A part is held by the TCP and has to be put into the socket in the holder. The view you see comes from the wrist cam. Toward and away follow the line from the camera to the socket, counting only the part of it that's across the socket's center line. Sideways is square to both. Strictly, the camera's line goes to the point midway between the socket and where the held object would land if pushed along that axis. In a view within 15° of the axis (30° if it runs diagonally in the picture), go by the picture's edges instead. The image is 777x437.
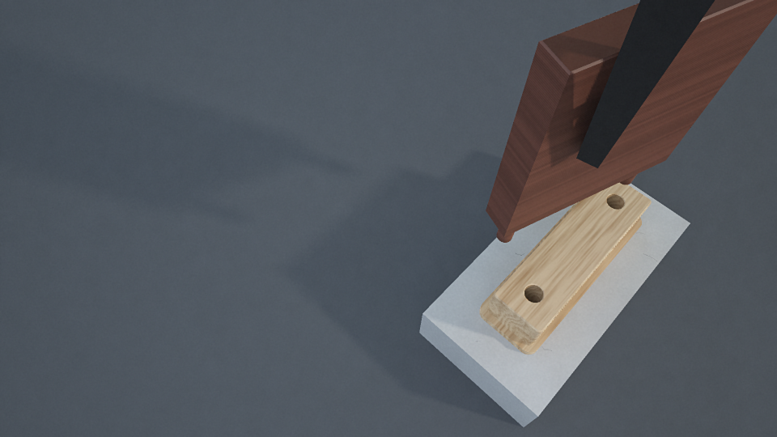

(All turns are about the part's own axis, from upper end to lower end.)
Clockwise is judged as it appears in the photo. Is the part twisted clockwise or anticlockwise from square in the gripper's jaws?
Clockwise

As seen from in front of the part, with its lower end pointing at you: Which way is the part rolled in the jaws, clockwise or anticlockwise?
Anticlockwise

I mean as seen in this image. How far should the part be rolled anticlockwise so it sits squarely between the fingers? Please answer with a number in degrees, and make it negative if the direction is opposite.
30
